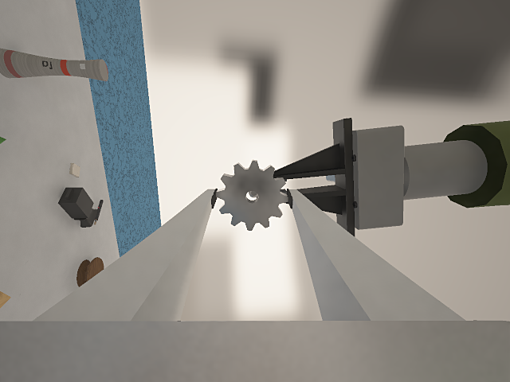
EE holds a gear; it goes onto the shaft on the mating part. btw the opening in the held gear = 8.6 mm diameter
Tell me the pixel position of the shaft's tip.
[254, 193]
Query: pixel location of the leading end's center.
[252, 194]
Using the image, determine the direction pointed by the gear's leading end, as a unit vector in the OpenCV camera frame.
[-0.01, -0.23, 0.97]
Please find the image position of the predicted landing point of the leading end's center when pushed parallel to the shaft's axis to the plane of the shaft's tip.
[252, 193]
